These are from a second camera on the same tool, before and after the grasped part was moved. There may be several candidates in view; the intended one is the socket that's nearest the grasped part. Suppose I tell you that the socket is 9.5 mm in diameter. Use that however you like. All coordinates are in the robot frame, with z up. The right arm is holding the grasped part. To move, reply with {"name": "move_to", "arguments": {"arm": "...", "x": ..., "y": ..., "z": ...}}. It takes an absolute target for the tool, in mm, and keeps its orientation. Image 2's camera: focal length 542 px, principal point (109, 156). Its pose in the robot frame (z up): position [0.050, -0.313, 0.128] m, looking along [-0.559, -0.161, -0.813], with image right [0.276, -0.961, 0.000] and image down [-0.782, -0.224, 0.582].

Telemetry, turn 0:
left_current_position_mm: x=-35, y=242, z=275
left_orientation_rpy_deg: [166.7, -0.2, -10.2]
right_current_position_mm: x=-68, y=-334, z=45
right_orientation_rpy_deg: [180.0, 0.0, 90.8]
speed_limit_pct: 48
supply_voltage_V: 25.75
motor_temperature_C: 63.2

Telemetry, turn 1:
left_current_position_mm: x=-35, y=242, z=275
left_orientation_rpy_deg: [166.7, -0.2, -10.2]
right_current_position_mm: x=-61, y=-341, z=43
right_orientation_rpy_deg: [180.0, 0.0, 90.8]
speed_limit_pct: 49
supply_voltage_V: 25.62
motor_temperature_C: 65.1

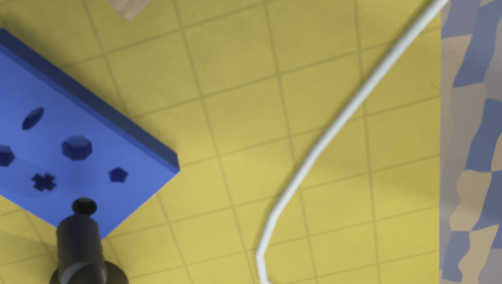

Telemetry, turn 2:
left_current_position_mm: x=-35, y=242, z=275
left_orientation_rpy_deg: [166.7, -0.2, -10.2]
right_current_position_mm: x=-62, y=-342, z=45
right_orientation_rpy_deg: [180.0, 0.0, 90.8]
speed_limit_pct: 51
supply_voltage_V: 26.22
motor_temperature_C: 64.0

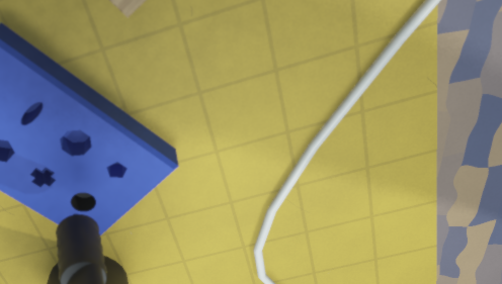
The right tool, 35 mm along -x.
{"name": "move_to", "arguments": {"arm": "right", "x": -97, "y": -342, "z": 45}}
